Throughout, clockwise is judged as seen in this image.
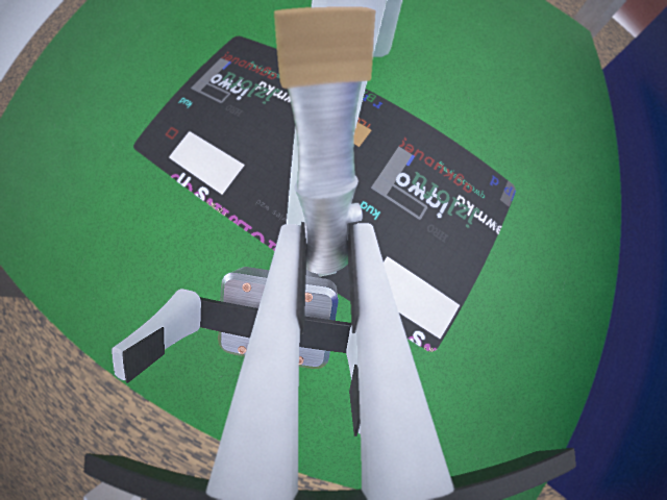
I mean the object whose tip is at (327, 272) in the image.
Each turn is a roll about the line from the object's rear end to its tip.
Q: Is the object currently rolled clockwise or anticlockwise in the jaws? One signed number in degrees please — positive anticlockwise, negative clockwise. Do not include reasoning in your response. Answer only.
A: 14
